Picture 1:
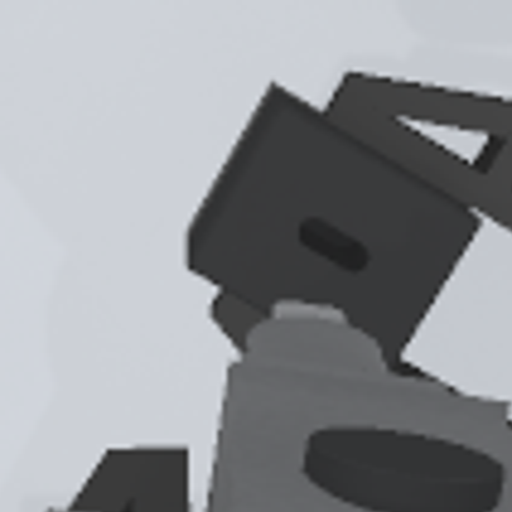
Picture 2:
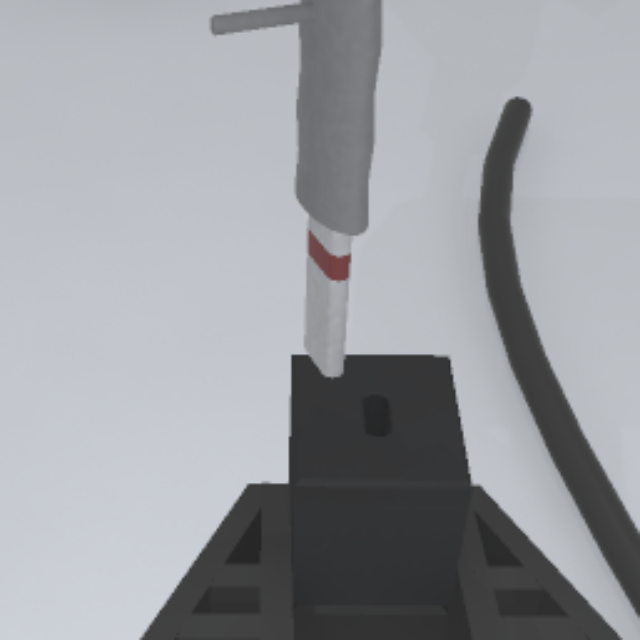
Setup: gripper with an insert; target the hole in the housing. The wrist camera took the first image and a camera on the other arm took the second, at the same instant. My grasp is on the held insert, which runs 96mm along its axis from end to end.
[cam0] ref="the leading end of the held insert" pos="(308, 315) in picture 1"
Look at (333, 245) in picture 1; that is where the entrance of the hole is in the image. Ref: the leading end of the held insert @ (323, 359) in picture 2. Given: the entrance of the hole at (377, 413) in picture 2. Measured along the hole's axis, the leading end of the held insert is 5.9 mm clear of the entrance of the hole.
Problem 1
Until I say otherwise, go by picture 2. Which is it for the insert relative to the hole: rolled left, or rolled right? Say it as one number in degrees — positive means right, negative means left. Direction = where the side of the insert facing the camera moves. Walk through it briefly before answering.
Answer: Across its tip, its midline runs from (313, 362) to (333, 357)
Matched to the hole, that would run from (312, 359) to (334, 359)
So it's rolled about 22° right
So: 22
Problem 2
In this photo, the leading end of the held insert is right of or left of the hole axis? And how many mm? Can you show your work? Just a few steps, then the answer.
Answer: Tip at (323, 359), hole at (377, 413)
Gap along the axis ≈ 5.9 mm
Pushed straight in, it lands at (320, 415)
Its miss has a component of 56.4 px left
Scale that way ≈ 11.38 px/mm
Offset = 56.4 / 11.38 = 5.0 mm
So: left, 5.0 mm
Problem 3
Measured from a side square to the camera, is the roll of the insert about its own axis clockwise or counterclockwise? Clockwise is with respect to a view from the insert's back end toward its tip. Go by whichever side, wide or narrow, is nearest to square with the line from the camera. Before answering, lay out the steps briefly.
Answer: Across its tip, its midline runs from (313, 362) to (333, 357)
Square to the camera, that would run from (312, 359) to (334, 360)
So it's rolled about 25° counterclockwise
So: counterclockwise
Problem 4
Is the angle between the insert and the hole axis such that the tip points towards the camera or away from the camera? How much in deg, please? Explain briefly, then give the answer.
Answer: If it were straight, the insert would be seen about 55° from end-on
It's seen about 56° from end-on
Its back end leans 56 - 55 = 1° away from the camera, so its tip points towards the camera
So: towards, 1°
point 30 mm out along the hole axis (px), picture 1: (360, 308)
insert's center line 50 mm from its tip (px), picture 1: (336, 463)
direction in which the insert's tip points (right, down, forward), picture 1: [0.05, -0.33, 0.94]
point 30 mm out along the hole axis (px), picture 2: (412, 65)
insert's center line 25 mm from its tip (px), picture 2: (338, 51)
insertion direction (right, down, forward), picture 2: [-0.01, 0.67, 0.74]
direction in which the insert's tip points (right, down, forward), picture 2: [0.00, 0.68, 0.73]
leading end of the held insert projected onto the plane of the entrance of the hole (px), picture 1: (304, 302)
